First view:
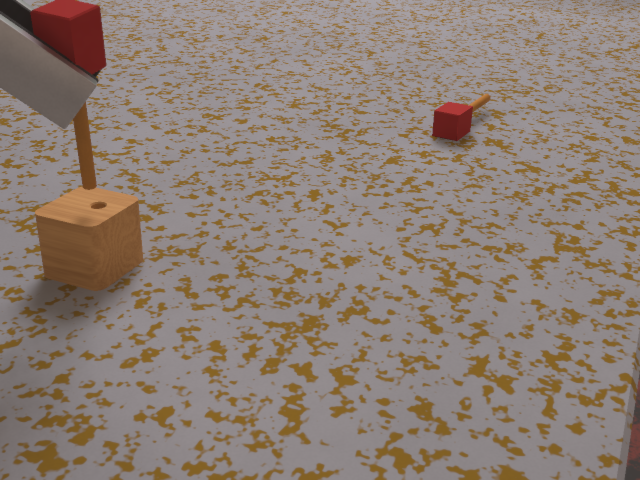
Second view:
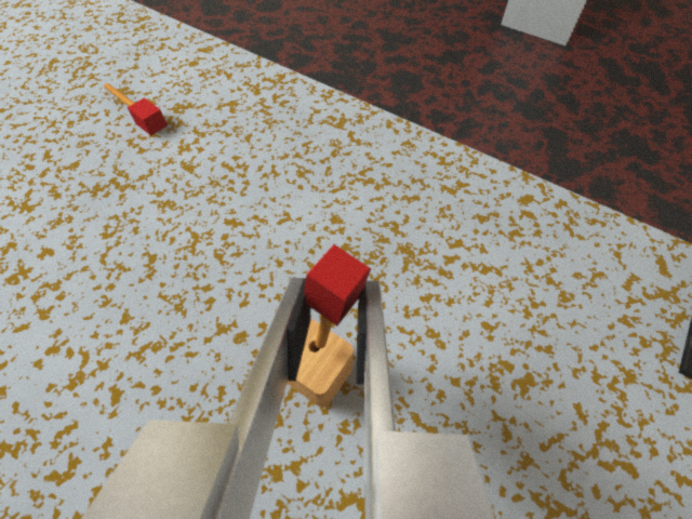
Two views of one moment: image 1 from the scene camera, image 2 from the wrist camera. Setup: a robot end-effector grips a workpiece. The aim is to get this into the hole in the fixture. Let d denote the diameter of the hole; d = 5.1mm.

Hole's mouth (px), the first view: [98, 205]
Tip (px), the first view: [89, 186]
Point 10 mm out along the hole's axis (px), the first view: [95, 178]
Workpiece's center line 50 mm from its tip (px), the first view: [70, 44]
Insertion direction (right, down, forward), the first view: [-0.02, 0.89, 0.45]
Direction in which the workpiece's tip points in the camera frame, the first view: [-0.05, 0.82, 0.57]
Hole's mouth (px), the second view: [315, 346]
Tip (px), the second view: [320, 343]
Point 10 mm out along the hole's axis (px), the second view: [313, 338]
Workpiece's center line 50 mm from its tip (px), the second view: [335, 288]
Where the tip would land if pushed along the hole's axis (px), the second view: [321, 350]
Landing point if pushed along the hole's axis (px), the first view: [92, 209]

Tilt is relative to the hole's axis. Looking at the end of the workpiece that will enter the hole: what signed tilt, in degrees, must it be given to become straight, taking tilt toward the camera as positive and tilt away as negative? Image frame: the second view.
2°

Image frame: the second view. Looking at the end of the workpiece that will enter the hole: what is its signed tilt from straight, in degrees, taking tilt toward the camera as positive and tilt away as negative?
-2°

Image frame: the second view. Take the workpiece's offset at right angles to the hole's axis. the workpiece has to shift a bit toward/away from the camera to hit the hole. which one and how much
away, 2.3 mm

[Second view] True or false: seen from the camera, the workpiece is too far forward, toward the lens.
True

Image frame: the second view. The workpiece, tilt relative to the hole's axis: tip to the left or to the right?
Left

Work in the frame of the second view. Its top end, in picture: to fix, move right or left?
left
